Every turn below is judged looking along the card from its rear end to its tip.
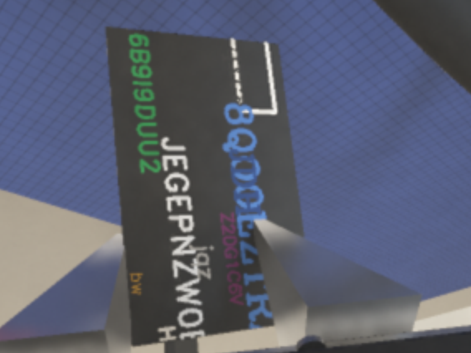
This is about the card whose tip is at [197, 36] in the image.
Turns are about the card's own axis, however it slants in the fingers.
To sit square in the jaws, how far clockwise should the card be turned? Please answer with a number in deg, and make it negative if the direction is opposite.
-18.3
